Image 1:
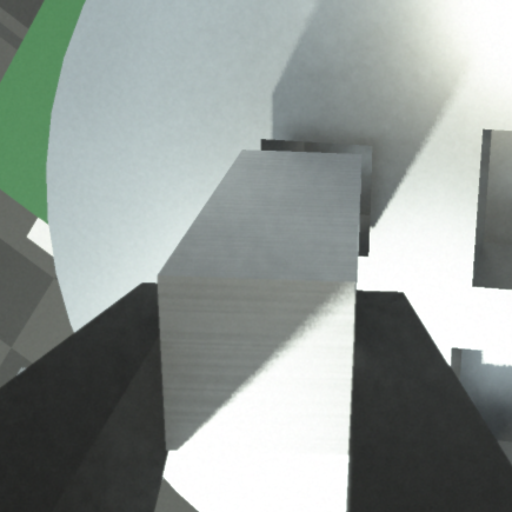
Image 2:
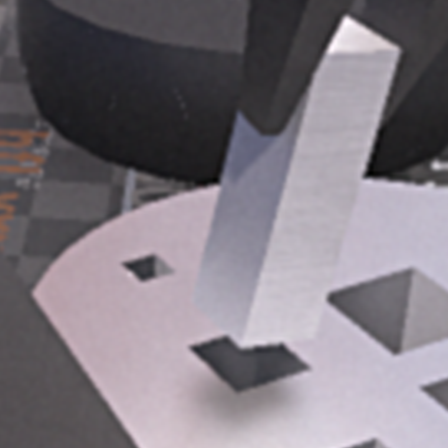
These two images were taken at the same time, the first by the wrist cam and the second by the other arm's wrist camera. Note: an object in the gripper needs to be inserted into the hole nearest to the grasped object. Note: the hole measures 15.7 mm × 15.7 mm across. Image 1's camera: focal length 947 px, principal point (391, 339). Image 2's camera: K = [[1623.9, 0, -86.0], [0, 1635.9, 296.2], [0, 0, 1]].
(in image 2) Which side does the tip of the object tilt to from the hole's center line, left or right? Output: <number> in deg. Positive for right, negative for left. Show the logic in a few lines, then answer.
Tip at (252, 319)
30 mm back along its center line: (295, 161)
If it were straight, that would be at (266, 165)
The difference has a component of 28.4 px right
At about 6.25 px/mm, that's 28.4 / 6.25 = 4.5 mm
Its tail end leans asin(4.5 / 30) = 9° that way, so its tip points left
=> -9

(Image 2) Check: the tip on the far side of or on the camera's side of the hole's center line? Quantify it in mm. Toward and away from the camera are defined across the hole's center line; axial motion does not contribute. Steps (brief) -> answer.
Image 2: tip at (252, 319), hole at (249, 357)
Image 1: tip at (301, 210), hole at (315, 198)
Let g be the gap along the axis, d the offset away from image 2's camera, and s the offset to the right in image 2
s ≈ -0.1 mm
In image 2 it looks 6.6 mm out along the axis: 0.82 g + 0.57 d = 6.6
In image 1 it looks 2.4 mm out along the axis: 0.31 g - 0.94 d - 0.14 s = 2.4
Solving: g = 8.0 mm, d = 0.1 mm
=> far side, 0.1 mm

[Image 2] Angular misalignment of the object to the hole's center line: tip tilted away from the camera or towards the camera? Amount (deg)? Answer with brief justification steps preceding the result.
If it were straight, the object would be seen about 57° from end-on
It's seen about 63° from end-on
Its tail end leans 63 - 57 = 6° away from the camera, so its tip points towards the camera
=> towards, 6°
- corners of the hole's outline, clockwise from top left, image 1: (260, 138), (372, 145), (369, 257), (261, 248)
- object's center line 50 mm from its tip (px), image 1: (260, 357)
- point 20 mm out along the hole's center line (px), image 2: (258, 259)
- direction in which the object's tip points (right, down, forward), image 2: [-0.14, 0.86, 0.49]
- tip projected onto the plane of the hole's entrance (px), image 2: (248, 357)
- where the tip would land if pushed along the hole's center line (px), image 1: (315, 197)
